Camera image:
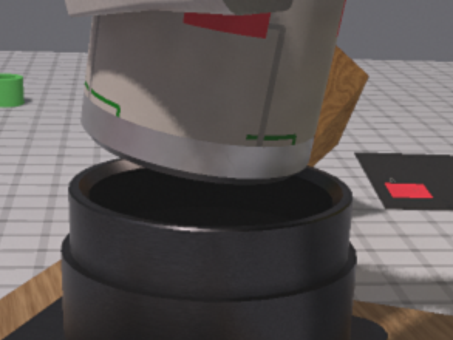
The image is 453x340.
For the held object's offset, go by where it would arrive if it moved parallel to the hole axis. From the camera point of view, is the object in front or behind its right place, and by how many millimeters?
Behind, 4 mm
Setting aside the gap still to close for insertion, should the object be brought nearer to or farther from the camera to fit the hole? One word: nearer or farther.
nearer
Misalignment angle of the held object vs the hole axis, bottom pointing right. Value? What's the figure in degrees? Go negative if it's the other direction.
-9
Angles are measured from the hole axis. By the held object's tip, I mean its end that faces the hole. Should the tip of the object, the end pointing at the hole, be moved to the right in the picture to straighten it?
Yes
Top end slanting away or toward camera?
toward
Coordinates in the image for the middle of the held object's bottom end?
(194, 145)
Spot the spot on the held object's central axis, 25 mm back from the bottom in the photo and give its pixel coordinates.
(215, 28)
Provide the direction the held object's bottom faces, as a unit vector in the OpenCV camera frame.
[-0.19, 0.87, 0.45]
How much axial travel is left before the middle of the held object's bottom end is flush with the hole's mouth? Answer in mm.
8 mm
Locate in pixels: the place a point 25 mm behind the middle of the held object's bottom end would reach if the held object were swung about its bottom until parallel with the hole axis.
(197, 24)
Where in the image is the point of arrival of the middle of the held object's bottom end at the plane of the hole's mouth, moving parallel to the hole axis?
(194, 180)
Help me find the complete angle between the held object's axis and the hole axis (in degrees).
9°
